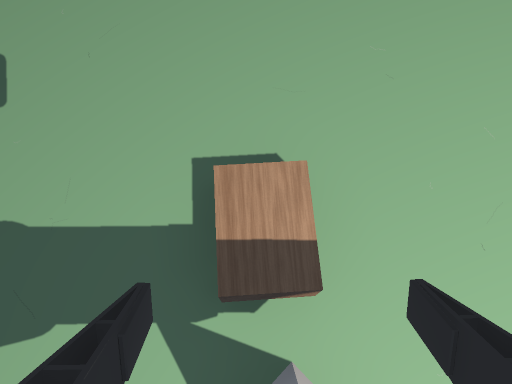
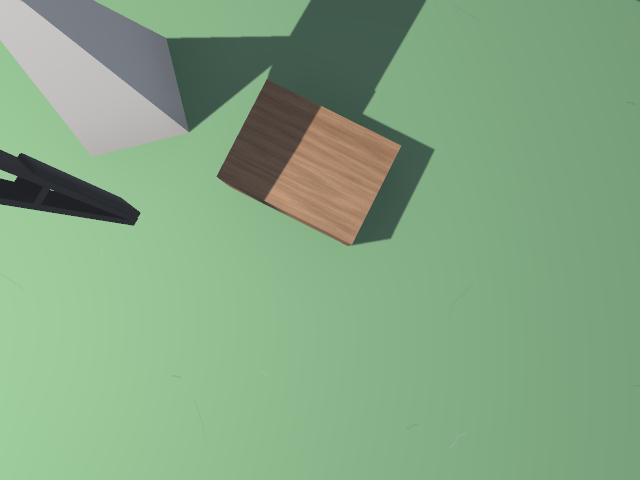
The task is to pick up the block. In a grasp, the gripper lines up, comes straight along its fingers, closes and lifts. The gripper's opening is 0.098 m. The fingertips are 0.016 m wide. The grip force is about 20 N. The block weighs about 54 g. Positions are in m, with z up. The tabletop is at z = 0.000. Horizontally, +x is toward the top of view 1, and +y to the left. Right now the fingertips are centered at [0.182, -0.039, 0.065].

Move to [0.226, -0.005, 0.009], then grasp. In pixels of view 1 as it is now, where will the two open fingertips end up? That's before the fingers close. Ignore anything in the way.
[119, 228] and [298, 227]

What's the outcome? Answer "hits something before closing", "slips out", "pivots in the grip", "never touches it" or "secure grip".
hits something before closing
